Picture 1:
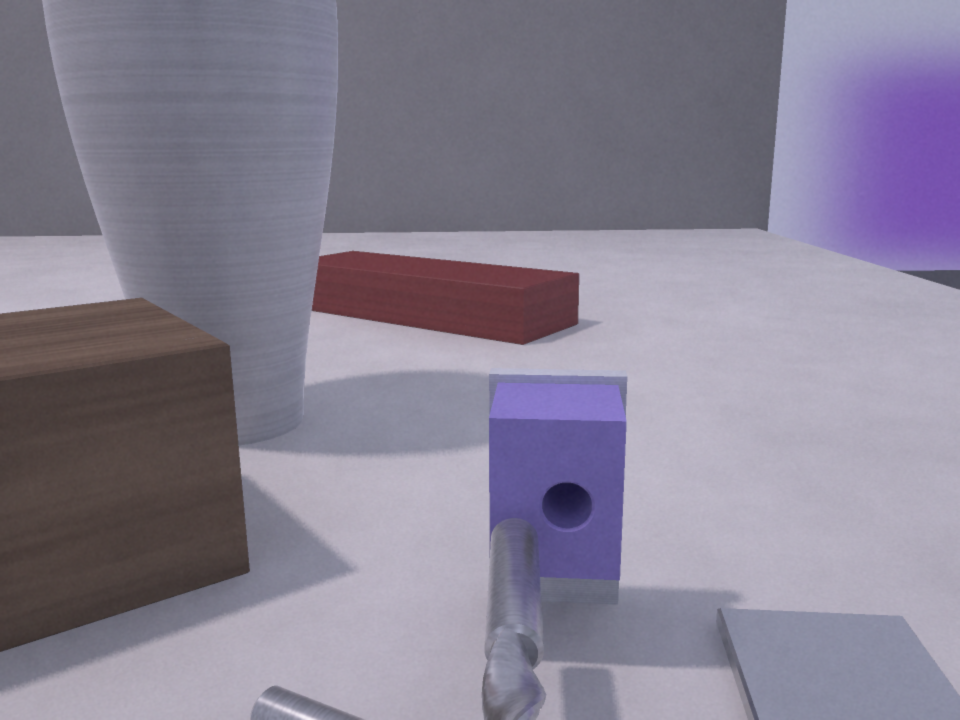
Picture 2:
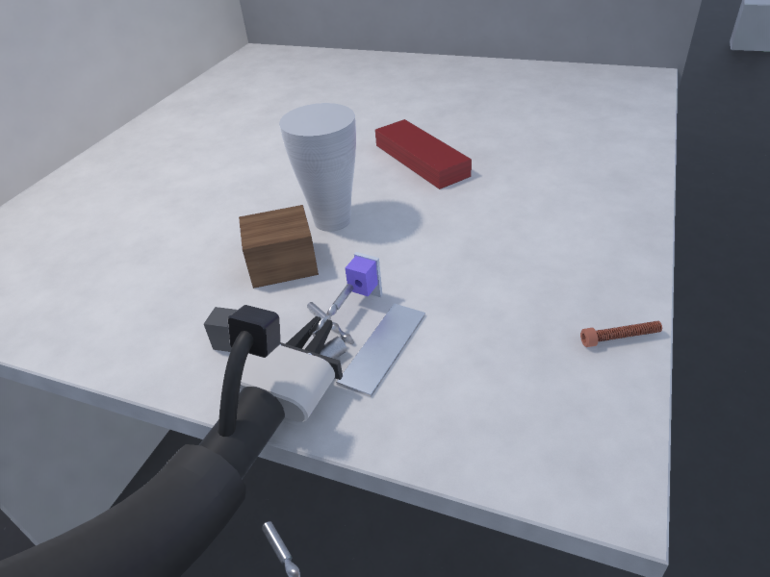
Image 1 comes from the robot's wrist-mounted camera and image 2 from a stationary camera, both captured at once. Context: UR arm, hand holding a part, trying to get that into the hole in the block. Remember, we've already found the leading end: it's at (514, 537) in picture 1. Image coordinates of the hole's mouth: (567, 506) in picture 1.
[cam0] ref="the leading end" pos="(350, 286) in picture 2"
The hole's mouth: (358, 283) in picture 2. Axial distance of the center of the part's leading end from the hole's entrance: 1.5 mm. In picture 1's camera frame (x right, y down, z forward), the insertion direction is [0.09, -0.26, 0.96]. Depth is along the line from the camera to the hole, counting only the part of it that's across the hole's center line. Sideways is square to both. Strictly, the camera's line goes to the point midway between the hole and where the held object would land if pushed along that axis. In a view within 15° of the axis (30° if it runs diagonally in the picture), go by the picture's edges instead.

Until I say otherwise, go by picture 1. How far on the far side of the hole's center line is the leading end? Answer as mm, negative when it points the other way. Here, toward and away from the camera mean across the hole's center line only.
6

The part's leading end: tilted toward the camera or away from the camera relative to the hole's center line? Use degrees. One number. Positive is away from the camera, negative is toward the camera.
-1

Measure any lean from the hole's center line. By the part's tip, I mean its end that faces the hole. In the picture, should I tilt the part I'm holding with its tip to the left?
No

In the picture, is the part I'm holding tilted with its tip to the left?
Yes
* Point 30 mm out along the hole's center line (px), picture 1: (568, 591)
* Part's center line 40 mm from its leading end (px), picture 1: (514, 673)
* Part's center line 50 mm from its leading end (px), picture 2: (328, 316)
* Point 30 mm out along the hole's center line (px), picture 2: (344, 300)
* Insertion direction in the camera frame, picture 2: [0.46, -0.60, 0.65]
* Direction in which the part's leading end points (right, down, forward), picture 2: [0.42, -0.62, 0.66]
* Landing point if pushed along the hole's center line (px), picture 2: (351, 285)
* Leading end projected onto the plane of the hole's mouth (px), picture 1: (514, 533)
